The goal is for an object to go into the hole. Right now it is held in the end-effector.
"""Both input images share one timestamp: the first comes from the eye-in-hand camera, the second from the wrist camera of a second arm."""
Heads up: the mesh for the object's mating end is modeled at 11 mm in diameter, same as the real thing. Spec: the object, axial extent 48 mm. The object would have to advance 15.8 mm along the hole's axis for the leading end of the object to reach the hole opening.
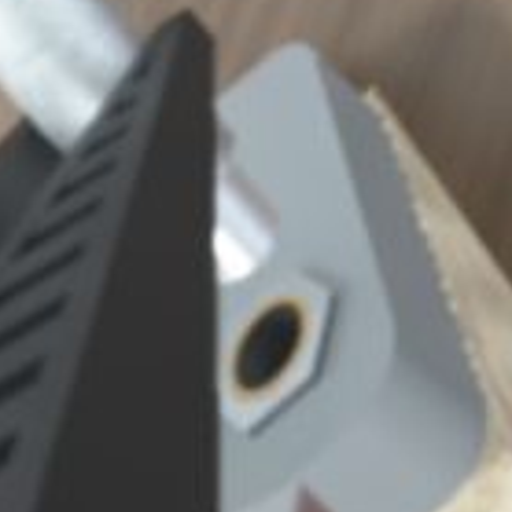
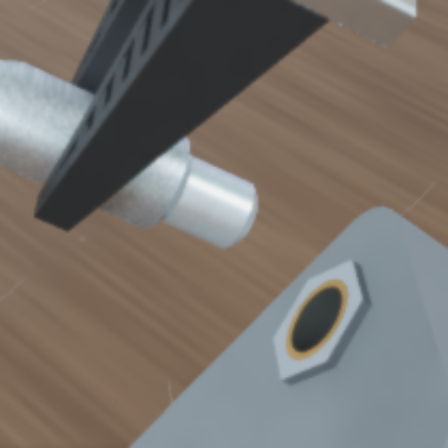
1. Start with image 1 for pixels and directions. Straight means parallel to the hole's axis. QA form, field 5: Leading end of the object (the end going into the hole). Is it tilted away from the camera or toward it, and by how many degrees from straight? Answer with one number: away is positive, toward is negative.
-9°
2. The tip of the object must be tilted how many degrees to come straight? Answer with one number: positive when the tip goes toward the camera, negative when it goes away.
-9°
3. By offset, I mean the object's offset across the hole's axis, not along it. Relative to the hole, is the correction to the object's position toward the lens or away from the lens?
Away from the lens
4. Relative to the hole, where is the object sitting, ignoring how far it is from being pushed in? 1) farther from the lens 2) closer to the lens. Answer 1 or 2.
2
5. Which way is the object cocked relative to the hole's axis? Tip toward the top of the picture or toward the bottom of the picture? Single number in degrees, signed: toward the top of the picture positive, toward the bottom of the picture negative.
-8
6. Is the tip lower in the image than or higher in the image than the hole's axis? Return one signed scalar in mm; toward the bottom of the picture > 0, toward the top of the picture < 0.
-7.3
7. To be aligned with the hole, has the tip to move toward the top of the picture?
No
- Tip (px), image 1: (253, 253)
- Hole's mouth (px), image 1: (268, 345)
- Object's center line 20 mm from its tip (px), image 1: (154, 144)
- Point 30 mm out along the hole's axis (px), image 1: (114, 230)
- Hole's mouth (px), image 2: (316, 319)
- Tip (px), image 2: (246, 220)
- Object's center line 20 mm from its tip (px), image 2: (130, 167)
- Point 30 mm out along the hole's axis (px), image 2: (165, 220)
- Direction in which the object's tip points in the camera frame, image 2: [0.85, 0.40, 0.35]
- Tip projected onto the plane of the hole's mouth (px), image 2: (321, 270)
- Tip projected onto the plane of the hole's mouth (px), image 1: (329, 313)
